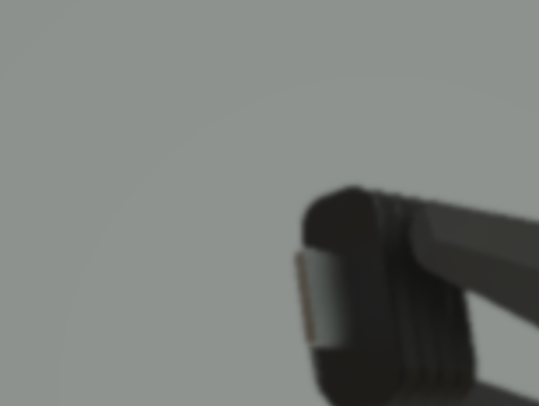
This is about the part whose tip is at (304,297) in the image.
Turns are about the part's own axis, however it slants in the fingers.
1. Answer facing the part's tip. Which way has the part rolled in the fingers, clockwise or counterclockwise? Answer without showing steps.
clockwise
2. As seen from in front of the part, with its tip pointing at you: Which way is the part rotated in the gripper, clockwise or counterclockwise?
clockwise
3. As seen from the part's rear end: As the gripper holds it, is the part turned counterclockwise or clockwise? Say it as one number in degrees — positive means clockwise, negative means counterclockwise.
-30
